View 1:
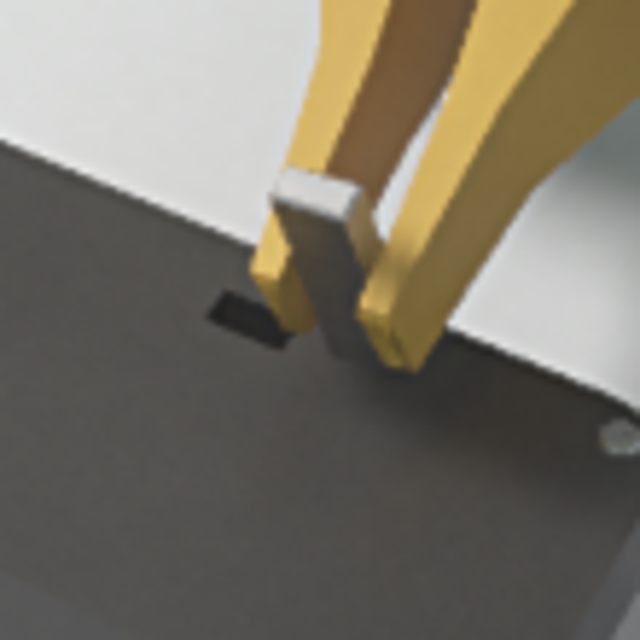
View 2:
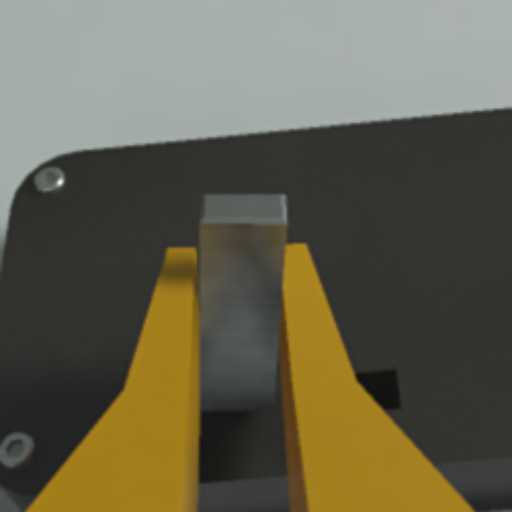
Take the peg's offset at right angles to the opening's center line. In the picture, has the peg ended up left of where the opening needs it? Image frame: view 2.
Yes
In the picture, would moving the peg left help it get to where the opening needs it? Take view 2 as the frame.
No
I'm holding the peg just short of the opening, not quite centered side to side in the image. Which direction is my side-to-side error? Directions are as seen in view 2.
Leftward.
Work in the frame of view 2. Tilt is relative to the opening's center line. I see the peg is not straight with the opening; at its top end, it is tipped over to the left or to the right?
It is tipped to the right.
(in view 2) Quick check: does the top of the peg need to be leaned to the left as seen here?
Yes.
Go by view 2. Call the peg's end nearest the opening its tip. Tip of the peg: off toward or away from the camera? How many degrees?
Toward, 11°
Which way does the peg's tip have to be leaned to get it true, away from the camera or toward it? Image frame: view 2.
Away
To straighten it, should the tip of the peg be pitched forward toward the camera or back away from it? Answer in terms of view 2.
The tip should be pitched back away from the camera.
